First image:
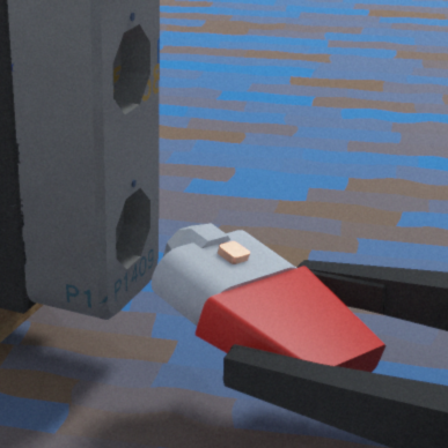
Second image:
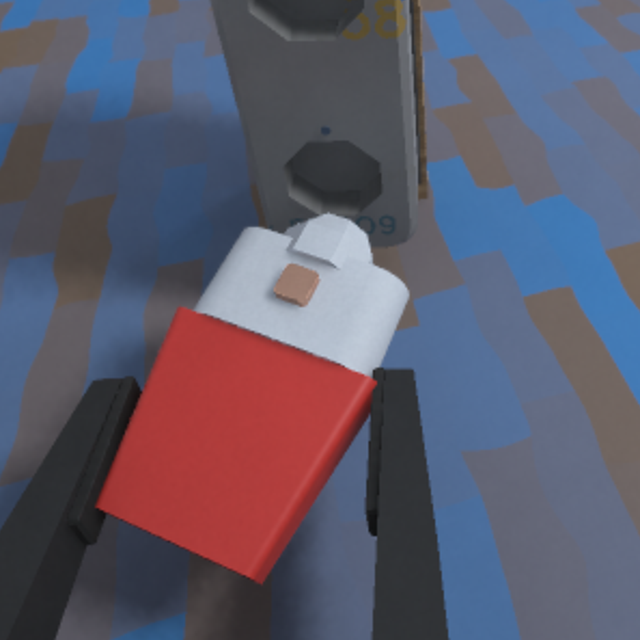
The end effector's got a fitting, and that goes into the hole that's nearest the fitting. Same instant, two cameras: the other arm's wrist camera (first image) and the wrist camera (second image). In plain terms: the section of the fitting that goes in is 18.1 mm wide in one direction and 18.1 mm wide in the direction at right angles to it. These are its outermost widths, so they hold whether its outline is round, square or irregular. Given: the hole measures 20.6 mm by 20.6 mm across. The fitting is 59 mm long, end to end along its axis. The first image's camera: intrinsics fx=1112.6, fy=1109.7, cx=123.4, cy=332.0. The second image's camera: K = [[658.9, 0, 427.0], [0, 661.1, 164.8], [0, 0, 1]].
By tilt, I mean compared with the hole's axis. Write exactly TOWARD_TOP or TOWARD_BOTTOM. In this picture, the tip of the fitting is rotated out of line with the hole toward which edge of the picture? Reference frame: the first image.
TOWARD_TOP
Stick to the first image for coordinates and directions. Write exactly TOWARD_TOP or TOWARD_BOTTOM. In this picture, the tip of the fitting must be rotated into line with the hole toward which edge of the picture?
TOWARD_BOTTOM
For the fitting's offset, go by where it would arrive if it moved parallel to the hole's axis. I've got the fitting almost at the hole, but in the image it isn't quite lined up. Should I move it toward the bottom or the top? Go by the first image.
top
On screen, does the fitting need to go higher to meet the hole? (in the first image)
Yes
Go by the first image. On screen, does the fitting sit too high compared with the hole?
No
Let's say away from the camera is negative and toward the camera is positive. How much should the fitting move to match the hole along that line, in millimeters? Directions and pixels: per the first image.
+3.7 mm
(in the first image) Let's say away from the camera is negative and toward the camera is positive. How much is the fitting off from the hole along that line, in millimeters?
-3.7 mm
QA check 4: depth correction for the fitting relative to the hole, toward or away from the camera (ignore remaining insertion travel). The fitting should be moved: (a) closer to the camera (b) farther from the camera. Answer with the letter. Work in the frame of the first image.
a
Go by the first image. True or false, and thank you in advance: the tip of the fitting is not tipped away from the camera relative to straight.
False
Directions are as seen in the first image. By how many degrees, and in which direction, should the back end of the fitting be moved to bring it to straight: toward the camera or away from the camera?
14°, away from the camera
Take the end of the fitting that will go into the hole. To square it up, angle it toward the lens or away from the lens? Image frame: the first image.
Toward the lens
